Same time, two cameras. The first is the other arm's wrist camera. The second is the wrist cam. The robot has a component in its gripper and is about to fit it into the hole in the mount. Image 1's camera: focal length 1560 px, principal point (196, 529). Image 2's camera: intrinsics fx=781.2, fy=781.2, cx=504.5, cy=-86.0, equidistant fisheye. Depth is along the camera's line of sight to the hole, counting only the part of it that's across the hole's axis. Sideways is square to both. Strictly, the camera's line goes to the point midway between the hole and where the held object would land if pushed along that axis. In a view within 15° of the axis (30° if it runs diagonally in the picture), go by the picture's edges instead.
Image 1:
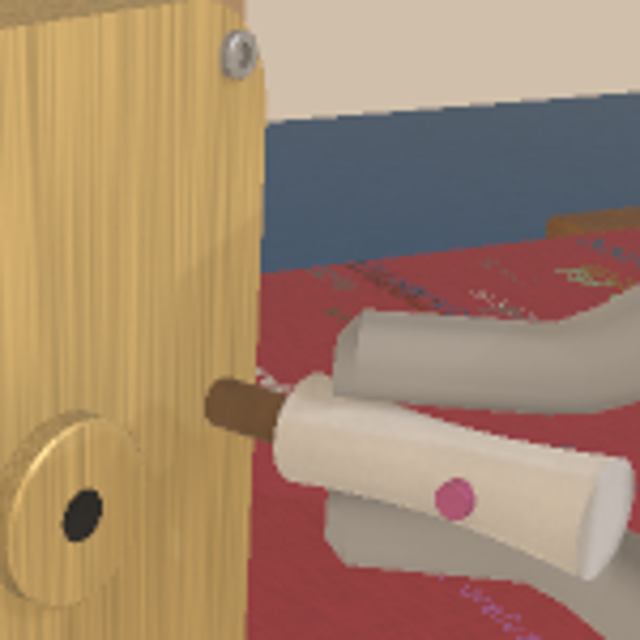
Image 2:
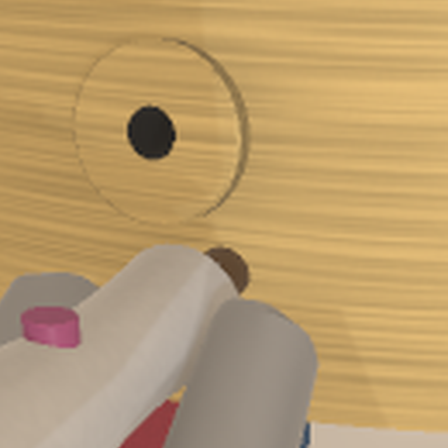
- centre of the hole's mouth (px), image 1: (82, 515)
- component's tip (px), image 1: (219, 400)
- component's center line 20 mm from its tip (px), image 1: (399, 456)
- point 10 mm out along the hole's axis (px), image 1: (162, 548)
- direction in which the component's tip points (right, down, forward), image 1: [-0.77, -0.29, 0.56]
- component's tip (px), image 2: (224, 272)
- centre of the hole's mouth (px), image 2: (150, 133)
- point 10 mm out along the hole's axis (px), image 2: (102, 142)
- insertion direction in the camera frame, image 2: [0.01, 0.18, 0.98]
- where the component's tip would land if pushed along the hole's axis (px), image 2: (251, 252)
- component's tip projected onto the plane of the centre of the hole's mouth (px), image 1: (159, 381)
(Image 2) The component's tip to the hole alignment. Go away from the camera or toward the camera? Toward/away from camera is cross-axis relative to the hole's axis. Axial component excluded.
away
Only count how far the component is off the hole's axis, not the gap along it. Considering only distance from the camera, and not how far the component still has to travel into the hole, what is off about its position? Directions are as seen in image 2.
It is too close to the camera
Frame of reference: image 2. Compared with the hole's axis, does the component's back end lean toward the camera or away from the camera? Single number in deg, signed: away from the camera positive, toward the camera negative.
0
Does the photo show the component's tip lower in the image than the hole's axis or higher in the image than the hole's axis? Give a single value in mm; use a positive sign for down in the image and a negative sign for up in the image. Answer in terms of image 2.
14.4
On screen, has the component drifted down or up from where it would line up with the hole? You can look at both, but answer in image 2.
Down
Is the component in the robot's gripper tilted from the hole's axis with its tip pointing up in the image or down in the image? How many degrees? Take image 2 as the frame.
1° up
